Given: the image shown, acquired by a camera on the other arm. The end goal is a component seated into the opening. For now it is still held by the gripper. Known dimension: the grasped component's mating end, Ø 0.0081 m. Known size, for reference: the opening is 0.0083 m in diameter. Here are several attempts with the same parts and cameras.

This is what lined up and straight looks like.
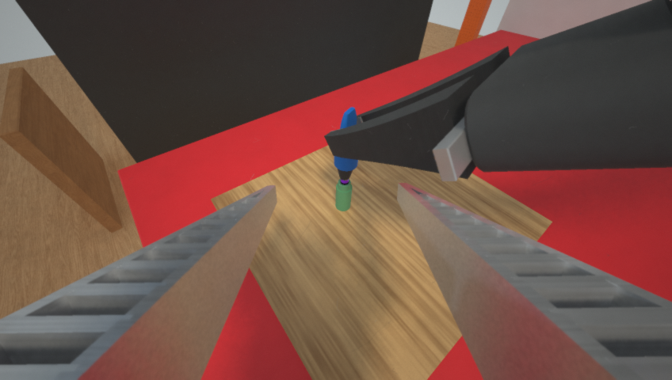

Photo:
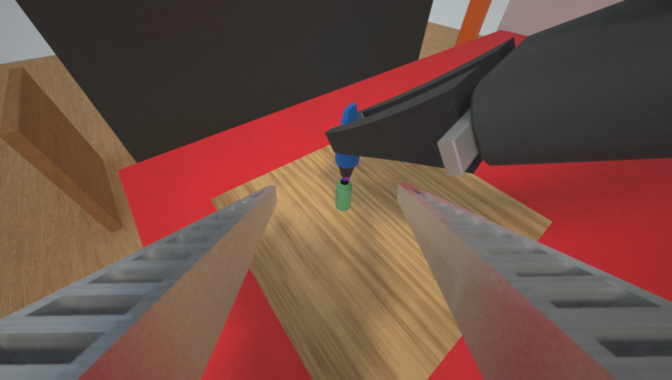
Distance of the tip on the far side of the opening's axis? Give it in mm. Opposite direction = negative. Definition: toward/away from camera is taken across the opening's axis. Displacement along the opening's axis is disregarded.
-1

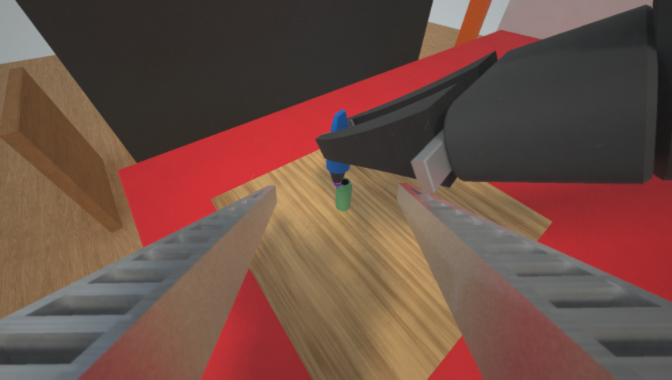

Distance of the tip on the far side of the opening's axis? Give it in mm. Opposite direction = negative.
-4
